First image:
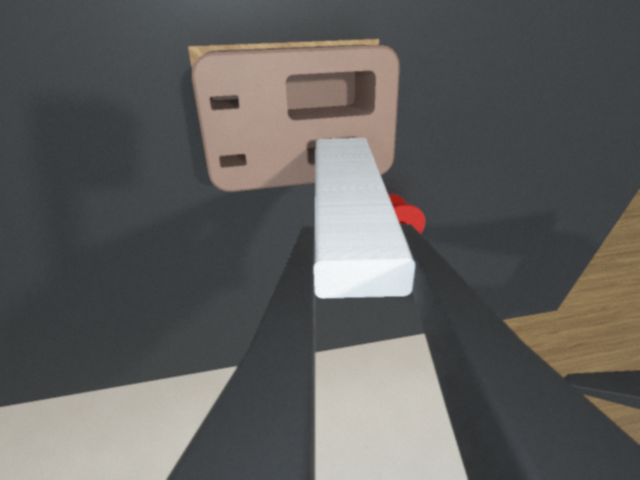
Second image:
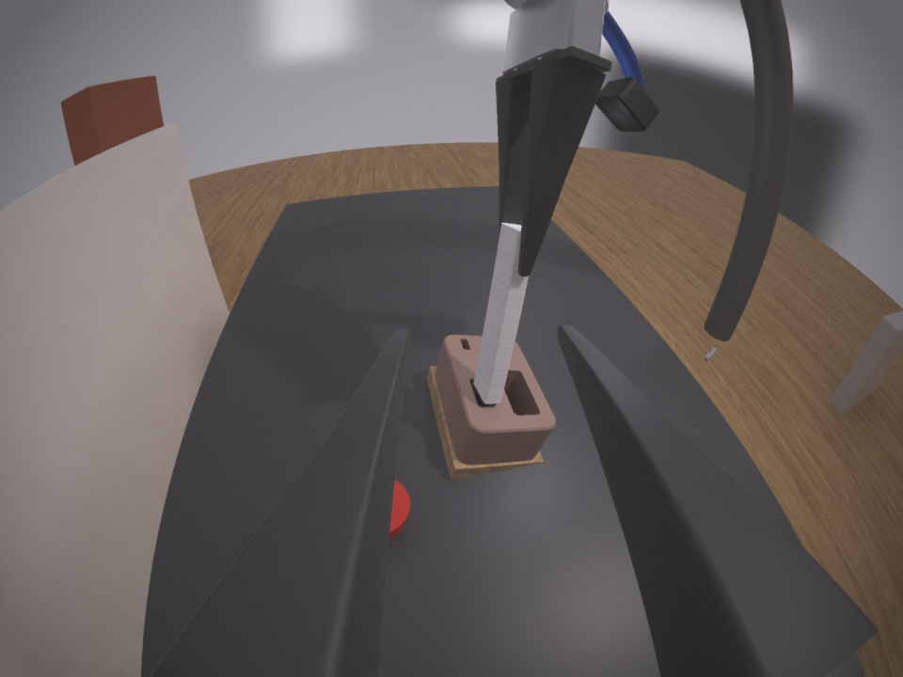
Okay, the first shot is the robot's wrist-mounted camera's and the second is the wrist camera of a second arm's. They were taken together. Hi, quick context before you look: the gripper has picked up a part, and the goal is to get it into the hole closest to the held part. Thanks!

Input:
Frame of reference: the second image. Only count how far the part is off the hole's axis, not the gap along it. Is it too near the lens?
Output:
Yes
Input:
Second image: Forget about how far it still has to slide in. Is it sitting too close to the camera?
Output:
Yes
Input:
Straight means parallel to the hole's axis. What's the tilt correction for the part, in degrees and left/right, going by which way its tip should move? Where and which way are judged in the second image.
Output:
8.6° left
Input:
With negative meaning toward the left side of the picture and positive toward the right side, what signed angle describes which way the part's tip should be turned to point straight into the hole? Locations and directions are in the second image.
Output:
-8.6°
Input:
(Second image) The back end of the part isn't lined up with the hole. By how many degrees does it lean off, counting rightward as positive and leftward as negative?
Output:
-8.6°
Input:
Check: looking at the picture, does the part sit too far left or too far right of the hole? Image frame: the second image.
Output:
Too far right
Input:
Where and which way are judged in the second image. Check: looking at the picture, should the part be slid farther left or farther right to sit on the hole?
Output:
Farther left
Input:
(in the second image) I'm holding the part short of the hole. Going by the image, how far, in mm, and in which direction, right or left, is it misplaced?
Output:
3.2 mm, right
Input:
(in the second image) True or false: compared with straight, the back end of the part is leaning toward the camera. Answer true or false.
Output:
false
